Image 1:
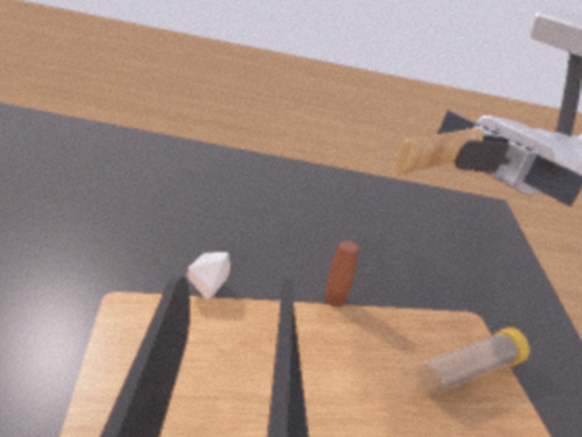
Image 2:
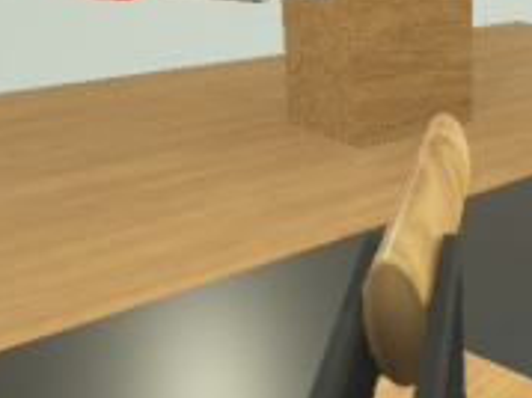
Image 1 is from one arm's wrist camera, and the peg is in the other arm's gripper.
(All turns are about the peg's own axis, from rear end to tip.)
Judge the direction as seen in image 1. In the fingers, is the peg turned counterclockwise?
no
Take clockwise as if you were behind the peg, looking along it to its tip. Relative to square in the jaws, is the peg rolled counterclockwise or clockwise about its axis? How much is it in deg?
counterclockwise, 5°
